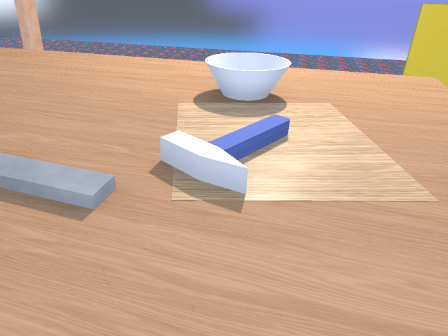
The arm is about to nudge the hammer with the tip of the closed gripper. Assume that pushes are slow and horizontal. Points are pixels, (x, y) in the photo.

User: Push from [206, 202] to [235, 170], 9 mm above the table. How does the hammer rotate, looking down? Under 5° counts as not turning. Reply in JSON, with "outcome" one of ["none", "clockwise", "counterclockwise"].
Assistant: {"outcome": "counterclockwise"}
